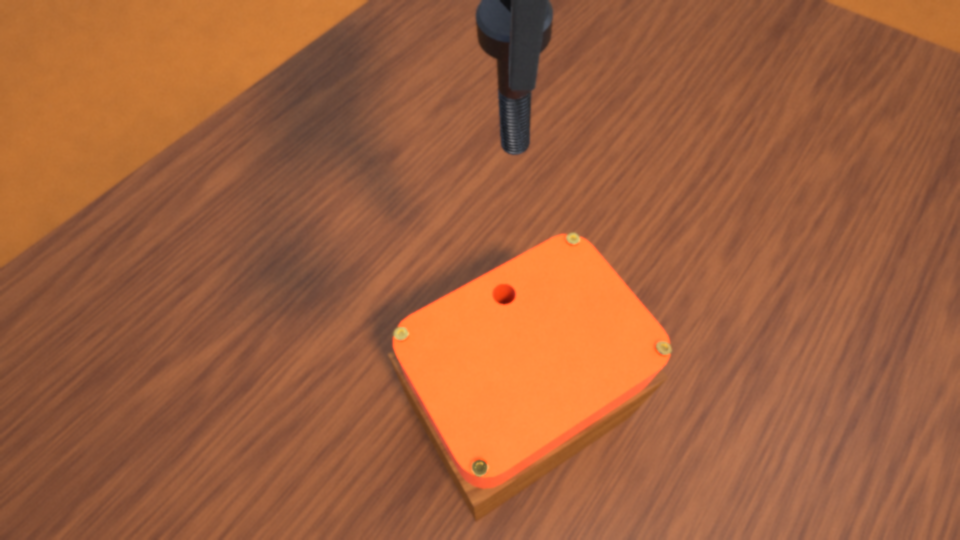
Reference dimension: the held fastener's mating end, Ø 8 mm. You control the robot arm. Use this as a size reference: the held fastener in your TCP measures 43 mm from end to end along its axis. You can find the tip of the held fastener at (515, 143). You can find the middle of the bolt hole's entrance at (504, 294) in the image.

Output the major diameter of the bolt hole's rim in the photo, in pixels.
24 px

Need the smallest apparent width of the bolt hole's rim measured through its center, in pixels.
21 px

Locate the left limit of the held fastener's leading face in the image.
(500, 143)

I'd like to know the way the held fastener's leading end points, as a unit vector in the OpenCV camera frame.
[0.06, 0.39, 0.92]

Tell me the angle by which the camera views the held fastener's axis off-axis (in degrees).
36.4°

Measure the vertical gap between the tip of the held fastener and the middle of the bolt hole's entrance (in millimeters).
83.1 mm

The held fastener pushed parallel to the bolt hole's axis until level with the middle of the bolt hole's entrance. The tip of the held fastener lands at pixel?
(504, 286)

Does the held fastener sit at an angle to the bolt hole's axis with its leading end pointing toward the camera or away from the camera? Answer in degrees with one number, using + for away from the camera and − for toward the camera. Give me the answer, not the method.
6.2

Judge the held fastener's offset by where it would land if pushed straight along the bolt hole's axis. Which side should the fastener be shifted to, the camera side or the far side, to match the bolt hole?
The camera side, 3.3 mm.

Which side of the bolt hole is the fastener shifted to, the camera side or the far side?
The far side, 3.3 mm.

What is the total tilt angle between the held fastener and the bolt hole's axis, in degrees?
6.8°
